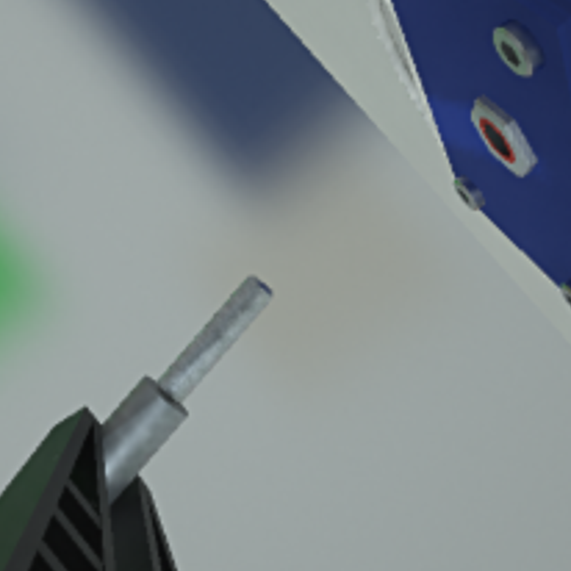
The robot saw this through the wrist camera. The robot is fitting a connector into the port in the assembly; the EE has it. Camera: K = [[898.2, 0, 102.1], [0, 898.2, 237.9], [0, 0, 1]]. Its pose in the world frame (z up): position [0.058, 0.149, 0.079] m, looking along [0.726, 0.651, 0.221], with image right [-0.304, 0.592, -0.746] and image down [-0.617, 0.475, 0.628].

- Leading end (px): x=263, y=283
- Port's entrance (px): x=496, y=140
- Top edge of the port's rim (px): x=484, y=123
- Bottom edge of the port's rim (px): x=509, y=156
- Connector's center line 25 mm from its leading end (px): x=129, y=438
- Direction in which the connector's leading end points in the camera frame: [0.64, -0.76, -0.08]

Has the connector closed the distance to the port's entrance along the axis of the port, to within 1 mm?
No
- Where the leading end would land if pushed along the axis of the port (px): x=493, y=134
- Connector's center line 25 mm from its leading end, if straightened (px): x=92, y=394

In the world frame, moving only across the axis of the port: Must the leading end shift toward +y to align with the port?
Yes

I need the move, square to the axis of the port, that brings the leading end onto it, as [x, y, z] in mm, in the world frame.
[-0.3, 0.8, 0.1]

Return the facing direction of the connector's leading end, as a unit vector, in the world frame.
[0.21, -0.04, -0.98]

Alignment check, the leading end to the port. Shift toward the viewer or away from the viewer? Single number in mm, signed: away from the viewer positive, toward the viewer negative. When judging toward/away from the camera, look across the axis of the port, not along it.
0

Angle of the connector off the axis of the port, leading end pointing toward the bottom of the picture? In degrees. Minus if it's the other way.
-16

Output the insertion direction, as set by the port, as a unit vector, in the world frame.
[0.00, 0.14, -0.99]
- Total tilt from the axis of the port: 16°
